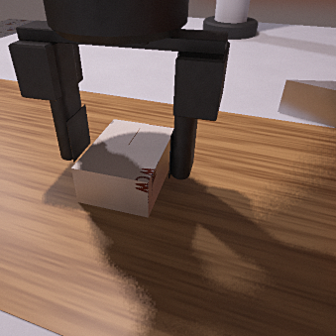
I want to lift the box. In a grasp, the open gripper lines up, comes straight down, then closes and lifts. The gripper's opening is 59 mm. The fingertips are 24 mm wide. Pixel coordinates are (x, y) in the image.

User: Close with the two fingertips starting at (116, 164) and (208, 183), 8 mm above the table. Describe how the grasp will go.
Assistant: A finger hits the box on the way in.
